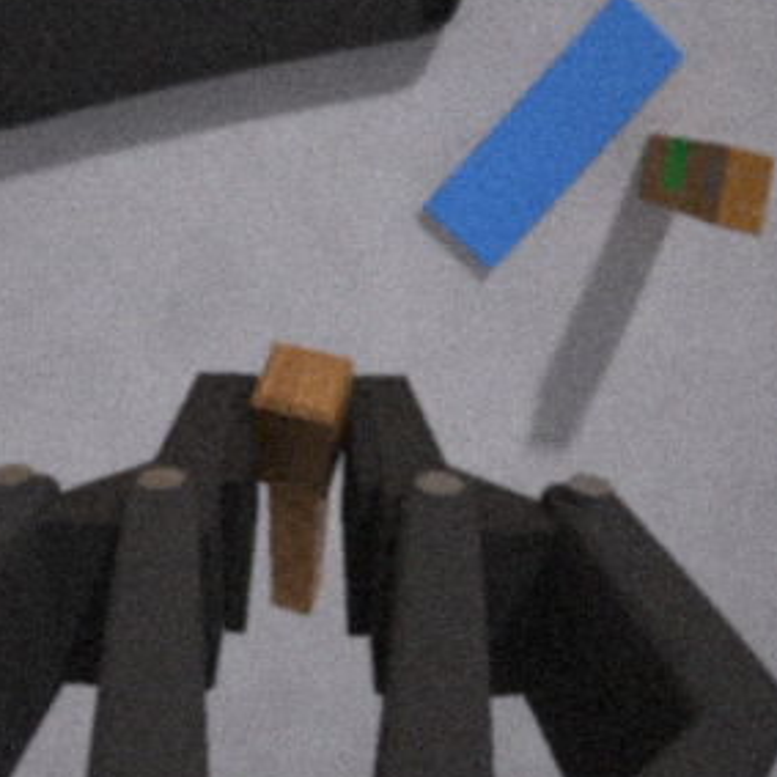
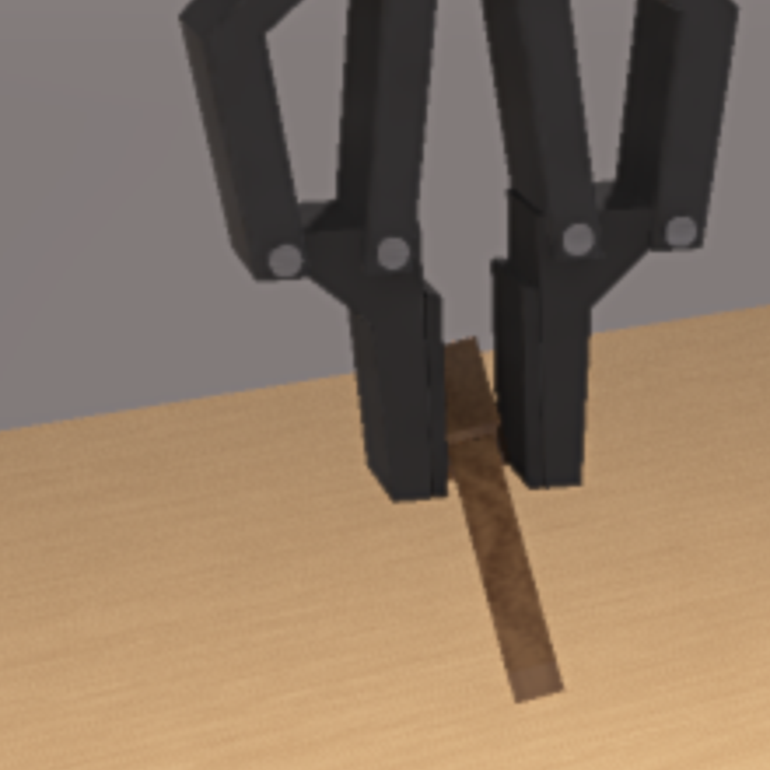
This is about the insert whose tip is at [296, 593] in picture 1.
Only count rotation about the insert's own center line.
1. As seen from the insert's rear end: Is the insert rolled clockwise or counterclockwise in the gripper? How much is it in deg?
clockwise, 16 degrees
